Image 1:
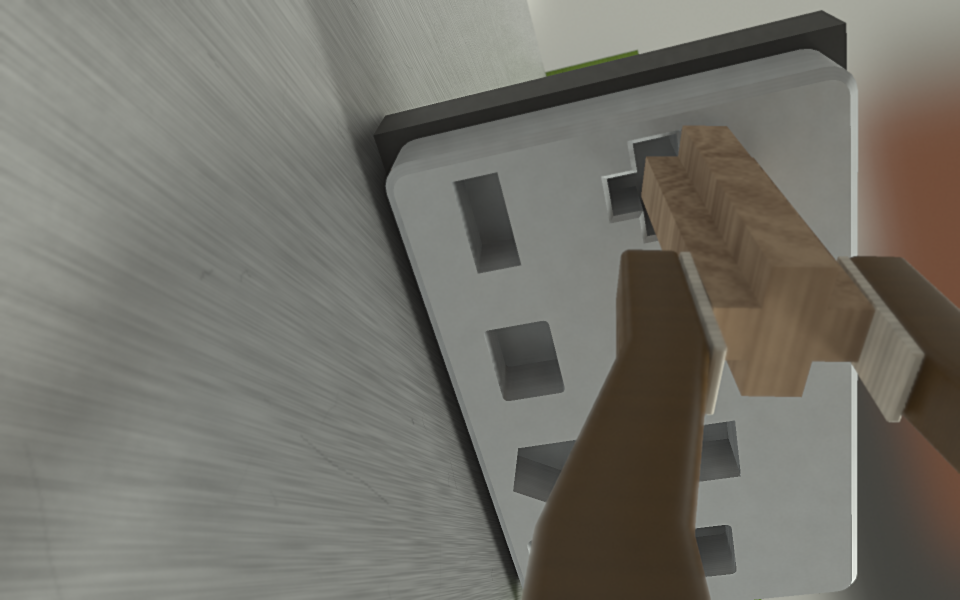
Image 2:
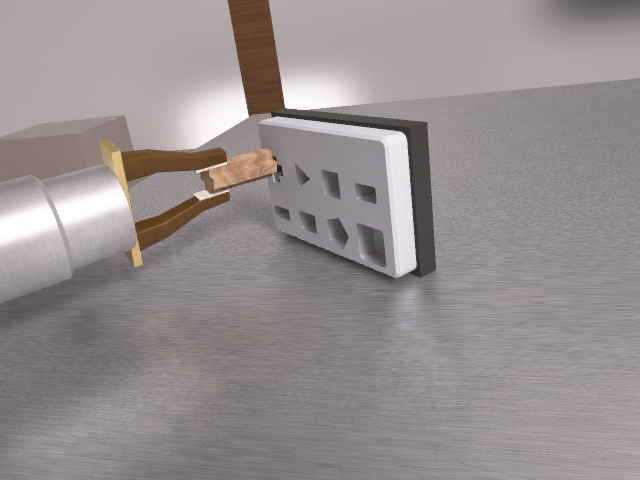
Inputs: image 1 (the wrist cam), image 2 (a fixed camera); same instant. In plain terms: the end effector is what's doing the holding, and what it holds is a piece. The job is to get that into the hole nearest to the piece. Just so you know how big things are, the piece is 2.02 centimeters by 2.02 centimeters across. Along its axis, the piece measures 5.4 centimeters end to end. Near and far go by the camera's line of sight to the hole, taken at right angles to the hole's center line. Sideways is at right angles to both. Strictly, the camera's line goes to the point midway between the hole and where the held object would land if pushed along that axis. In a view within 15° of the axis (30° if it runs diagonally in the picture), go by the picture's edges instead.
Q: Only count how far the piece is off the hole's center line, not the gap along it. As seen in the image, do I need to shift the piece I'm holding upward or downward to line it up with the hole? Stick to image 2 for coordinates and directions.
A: downward
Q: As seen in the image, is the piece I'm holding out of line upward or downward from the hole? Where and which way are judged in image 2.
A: upward
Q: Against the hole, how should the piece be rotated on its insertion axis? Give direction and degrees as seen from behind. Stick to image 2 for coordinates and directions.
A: Anticlockwise 14°
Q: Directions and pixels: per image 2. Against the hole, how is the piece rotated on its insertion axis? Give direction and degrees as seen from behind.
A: Clockwise 14°
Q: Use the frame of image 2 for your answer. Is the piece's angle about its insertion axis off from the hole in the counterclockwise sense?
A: No.
